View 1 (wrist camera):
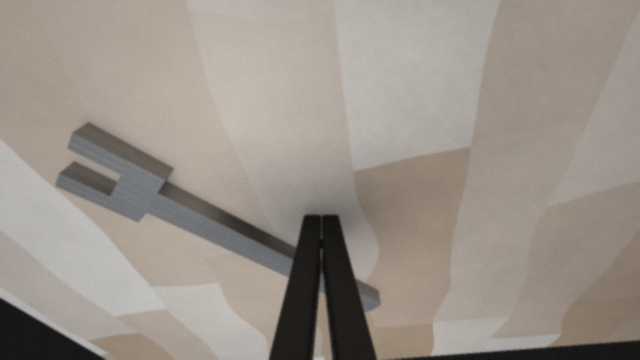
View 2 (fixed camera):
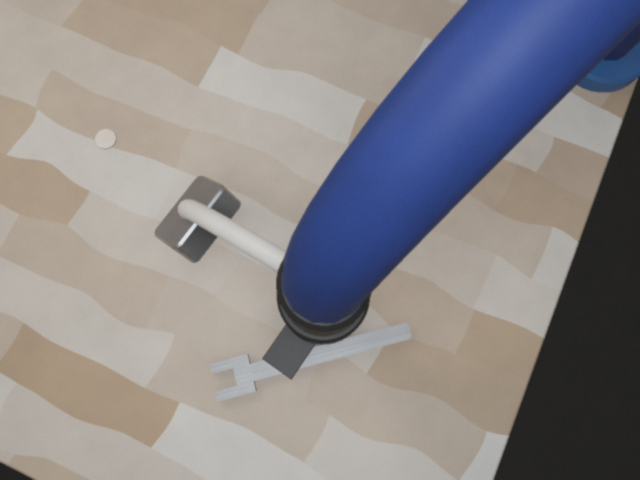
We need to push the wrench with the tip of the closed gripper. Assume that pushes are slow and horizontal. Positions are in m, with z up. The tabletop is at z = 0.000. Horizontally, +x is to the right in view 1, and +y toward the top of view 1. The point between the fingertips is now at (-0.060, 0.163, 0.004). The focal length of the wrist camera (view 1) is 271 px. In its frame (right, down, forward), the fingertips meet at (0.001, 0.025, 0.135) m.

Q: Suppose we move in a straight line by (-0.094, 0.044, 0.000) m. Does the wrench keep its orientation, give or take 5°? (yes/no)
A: no
